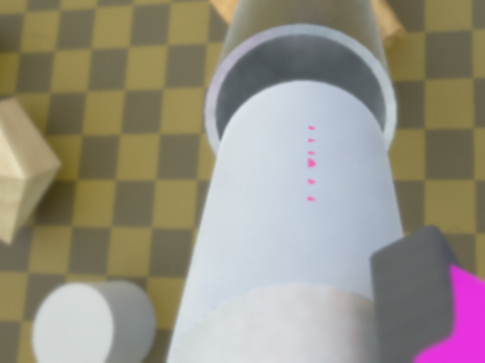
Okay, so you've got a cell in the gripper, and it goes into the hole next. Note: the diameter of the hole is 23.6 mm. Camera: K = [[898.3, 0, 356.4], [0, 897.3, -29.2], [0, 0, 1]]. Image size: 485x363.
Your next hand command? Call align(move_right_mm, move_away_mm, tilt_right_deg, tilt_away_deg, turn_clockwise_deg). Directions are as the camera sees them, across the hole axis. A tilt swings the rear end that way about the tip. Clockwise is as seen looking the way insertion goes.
align(-0.5, -0.9, 0, 0, 0)

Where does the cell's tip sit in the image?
(303, 159)

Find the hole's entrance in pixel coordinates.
(301, 115)

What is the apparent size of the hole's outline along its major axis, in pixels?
171 px

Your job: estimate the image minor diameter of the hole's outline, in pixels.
159 px

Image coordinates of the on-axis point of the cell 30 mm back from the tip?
(300, 295)

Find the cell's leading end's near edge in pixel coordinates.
(306, 79)

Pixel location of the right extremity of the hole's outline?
(386, 118)

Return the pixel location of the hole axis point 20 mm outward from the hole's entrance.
(298, 180)

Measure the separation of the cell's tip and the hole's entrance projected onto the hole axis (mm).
11.9 mm

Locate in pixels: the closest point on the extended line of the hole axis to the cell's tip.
(299, 151)

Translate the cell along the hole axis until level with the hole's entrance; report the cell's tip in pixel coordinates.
(304, 122)

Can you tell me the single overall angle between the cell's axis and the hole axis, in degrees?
0°
